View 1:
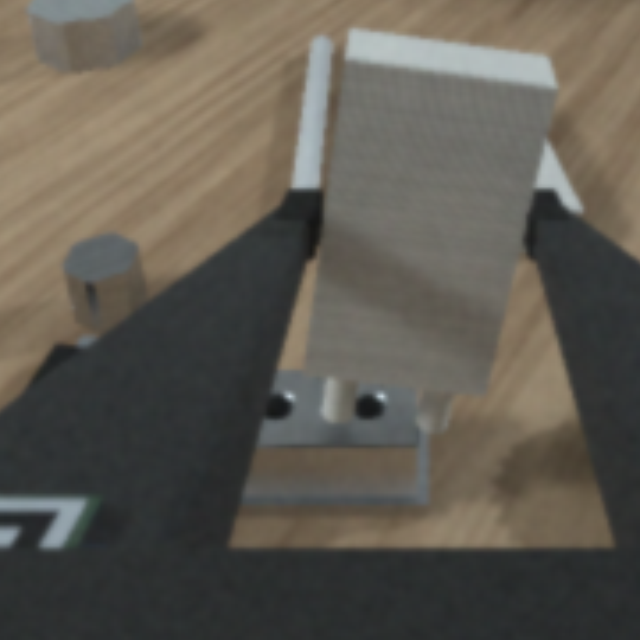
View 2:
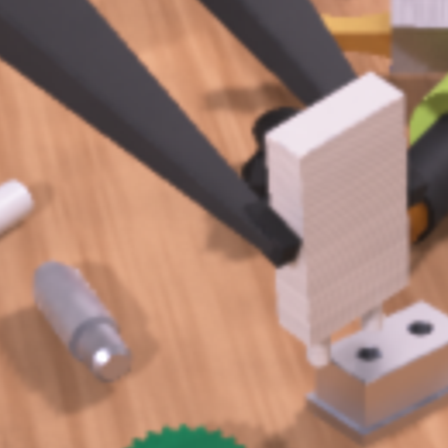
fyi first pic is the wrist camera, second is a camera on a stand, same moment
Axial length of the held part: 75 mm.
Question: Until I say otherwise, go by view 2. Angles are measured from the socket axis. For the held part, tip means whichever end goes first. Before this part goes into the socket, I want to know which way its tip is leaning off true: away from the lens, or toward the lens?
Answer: Away from the lens
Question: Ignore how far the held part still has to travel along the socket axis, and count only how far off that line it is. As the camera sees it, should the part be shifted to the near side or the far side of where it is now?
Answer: the far side
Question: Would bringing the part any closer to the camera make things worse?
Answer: Yes
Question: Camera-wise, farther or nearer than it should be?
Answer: Nearer
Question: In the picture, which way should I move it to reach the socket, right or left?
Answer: right
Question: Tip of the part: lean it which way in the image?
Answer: Left
